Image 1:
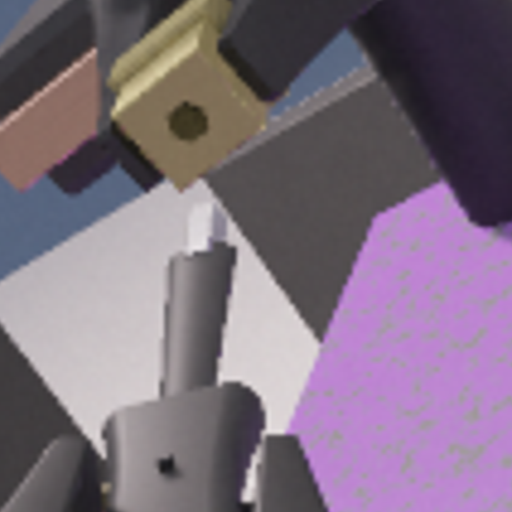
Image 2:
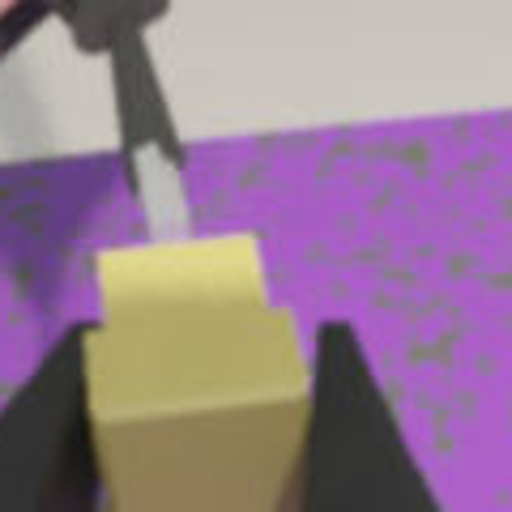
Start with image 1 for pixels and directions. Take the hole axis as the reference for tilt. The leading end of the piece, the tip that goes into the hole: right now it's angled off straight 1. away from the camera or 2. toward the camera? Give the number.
1
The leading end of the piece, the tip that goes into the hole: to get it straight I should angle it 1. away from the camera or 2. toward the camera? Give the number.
2
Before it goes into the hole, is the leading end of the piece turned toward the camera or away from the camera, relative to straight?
away
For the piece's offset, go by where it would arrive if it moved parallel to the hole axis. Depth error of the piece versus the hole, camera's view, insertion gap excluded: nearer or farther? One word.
farther
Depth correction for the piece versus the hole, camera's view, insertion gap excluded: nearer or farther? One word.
nearer
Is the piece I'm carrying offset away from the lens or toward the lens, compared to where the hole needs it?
It's offset away from the lens.
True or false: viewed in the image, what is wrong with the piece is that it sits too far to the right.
True
